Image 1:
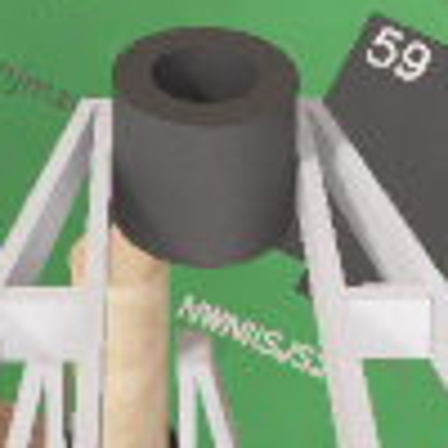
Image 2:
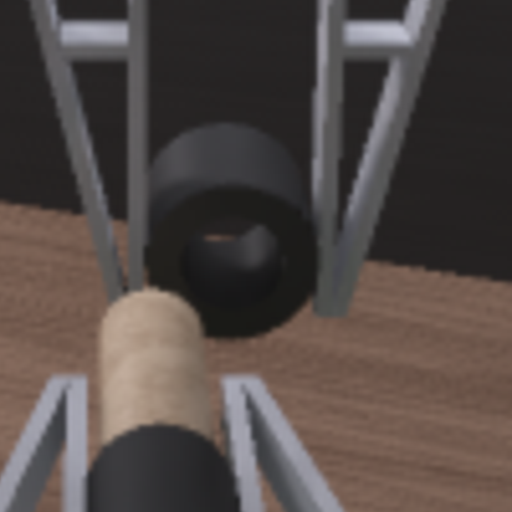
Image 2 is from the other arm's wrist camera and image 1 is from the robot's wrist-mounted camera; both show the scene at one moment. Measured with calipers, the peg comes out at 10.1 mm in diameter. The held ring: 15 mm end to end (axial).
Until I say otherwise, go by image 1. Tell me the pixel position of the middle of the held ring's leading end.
(202, 209)
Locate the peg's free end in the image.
(118, 255)
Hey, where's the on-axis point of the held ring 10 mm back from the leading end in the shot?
(204, 122)
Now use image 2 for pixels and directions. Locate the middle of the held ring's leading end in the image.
(232, 264)
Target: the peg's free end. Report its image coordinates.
(150, 336)
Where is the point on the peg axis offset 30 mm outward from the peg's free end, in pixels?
(143, 203)
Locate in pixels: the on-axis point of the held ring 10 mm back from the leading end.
(226, 219)
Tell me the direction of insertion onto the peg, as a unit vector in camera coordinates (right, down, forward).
[0.00, 0.27, -0.96]
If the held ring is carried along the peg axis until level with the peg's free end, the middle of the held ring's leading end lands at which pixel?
(239, 303)
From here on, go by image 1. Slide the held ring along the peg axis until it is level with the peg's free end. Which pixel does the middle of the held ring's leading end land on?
(202, 278)
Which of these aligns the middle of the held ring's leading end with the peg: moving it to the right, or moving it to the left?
left
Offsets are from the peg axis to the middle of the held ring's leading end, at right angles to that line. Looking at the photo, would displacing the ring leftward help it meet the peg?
Yes
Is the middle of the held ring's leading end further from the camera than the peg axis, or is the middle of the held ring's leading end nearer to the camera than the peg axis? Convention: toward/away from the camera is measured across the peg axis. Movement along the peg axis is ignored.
nearer
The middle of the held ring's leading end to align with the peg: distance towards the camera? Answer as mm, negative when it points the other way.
-3.6
